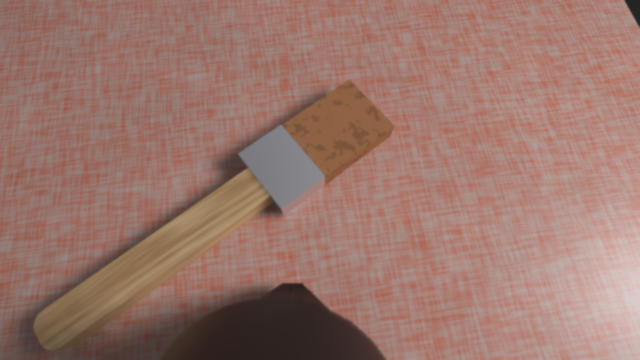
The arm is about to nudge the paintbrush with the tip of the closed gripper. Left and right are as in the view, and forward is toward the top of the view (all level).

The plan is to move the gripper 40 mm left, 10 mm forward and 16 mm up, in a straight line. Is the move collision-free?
Yes

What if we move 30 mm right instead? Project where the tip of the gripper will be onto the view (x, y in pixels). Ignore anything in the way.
(359, 290)

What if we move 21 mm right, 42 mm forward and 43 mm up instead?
(343, 165)
